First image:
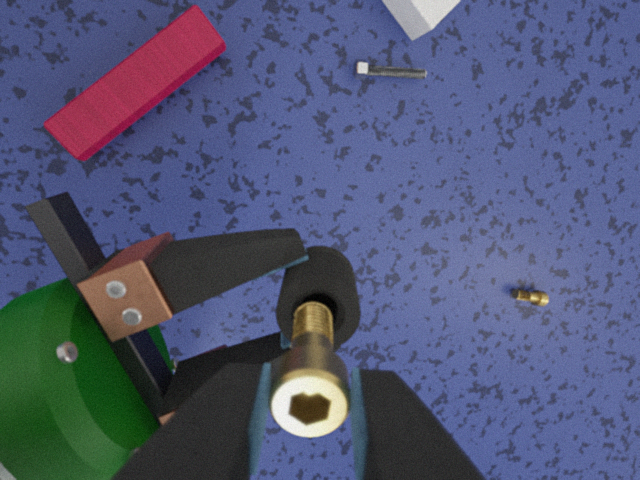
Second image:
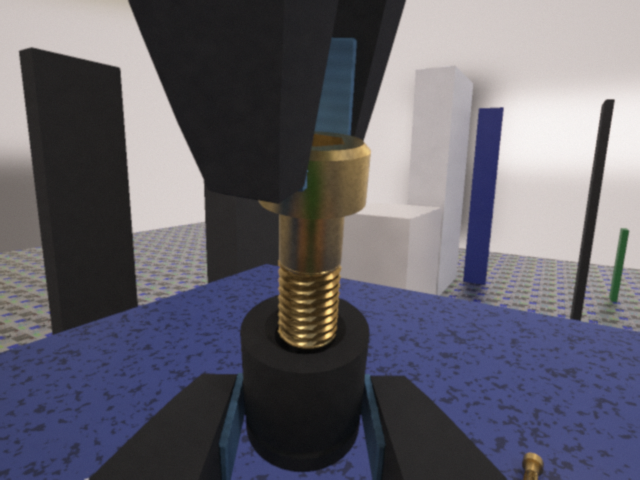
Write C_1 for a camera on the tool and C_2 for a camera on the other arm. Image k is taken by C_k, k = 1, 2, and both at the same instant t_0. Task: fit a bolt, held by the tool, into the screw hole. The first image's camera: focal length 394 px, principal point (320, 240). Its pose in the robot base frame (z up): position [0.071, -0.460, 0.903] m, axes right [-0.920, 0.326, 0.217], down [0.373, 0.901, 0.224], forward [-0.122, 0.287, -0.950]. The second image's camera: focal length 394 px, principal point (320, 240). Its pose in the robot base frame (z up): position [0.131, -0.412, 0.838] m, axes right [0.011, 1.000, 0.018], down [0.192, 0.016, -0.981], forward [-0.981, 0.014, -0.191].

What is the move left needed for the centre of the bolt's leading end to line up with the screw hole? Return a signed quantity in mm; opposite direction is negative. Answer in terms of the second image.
0
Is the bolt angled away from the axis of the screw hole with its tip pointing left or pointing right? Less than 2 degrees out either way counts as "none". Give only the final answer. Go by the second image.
none
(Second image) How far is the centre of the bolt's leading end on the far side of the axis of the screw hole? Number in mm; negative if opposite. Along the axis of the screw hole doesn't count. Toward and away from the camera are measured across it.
-2
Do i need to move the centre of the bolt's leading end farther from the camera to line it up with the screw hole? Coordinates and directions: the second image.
yes
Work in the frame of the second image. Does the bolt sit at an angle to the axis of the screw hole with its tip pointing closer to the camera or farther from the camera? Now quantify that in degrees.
closer, 0.2 degrees
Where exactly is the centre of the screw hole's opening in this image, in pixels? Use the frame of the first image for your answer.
(318, 314)
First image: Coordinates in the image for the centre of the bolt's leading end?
(313, 317)
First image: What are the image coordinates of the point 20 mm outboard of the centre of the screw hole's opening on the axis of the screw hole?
(316, 361)
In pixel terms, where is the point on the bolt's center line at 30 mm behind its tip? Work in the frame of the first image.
(309, 399)
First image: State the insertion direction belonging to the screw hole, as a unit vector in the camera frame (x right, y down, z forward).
[0.01, -0.32, 0.95]
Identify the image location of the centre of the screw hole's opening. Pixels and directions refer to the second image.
(305, 326)
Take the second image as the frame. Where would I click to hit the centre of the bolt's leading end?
(307, 331)
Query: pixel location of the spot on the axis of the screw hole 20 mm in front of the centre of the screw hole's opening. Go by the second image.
(308, 219)
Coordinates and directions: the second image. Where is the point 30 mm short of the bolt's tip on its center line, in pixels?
(314, 155)
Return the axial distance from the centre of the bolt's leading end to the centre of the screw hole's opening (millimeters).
0 mm
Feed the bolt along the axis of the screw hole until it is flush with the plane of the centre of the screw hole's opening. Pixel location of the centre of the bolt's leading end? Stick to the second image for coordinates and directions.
(307, 332)
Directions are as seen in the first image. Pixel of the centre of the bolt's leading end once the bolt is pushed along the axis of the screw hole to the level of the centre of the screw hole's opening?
(313, 317)
